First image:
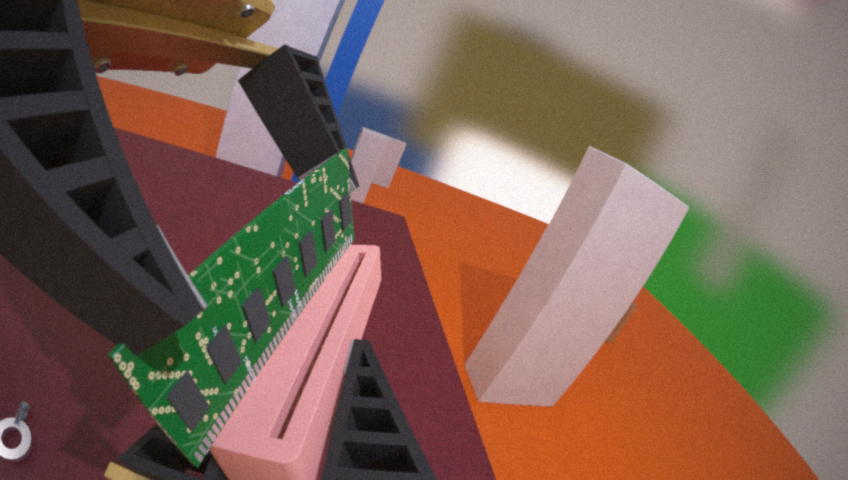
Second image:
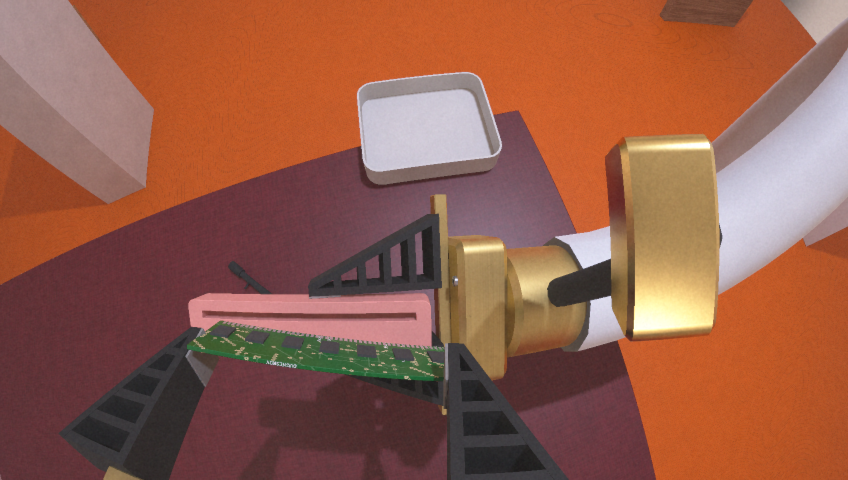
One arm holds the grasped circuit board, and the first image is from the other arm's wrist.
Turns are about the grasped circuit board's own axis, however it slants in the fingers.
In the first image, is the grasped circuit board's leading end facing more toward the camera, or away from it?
away
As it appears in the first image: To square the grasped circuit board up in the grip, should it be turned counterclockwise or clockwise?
counterclockwise
